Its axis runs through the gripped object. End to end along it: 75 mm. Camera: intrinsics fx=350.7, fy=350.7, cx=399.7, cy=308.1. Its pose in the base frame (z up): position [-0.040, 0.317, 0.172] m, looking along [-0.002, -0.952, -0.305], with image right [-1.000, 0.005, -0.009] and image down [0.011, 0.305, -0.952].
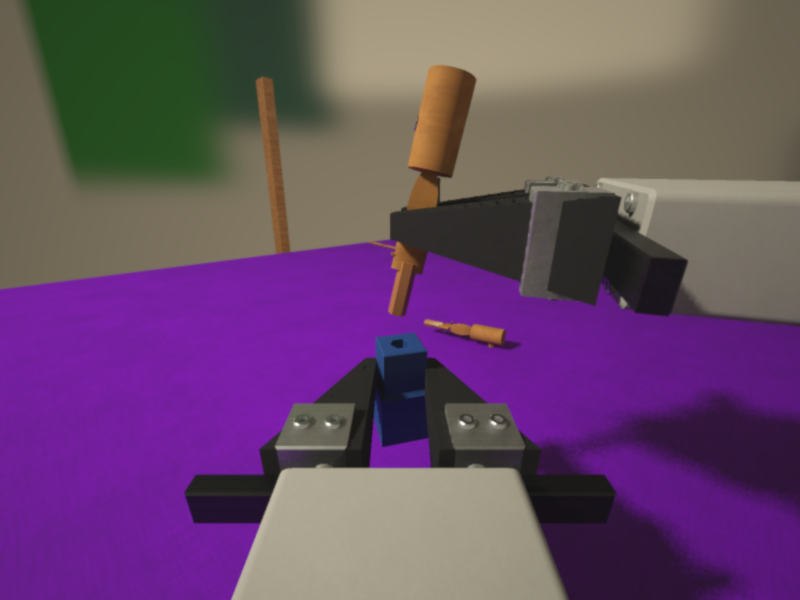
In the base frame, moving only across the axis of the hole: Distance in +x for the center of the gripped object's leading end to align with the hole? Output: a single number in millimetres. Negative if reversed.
-1.4

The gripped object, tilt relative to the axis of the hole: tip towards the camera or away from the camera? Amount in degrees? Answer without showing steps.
Towards, 7°

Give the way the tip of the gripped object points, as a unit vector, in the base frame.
[0.23, 0.02, -0.97]

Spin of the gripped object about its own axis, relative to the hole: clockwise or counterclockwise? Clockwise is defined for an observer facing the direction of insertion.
Clockwise

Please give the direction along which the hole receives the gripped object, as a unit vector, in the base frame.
[0.01, -0.10, -1.00]

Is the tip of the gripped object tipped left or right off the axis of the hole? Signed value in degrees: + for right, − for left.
-13

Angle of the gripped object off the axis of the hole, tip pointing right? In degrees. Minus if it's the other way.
-13

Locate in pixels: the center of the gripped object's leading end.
(396, 313)

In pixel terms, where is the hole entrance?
(400, 343)

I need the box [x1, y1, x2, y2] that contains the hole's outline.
[391, 338, 409, 347]

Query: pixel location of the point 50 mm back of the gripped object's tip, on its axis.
(431, 165)

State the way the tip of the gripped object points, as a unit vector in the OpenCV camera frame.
[-0.22, 0.93, 0.28]

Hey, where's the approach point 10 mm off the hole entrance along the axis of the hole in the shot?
(400, 318)

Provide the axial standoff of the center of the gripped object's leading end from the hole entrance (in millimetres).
12.4 mm

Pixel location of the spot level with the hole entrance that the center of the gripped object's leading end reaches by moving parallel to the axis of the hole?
(396, 344)

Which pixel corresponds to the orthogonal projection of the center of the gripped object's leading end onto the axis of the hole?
(400, 312)
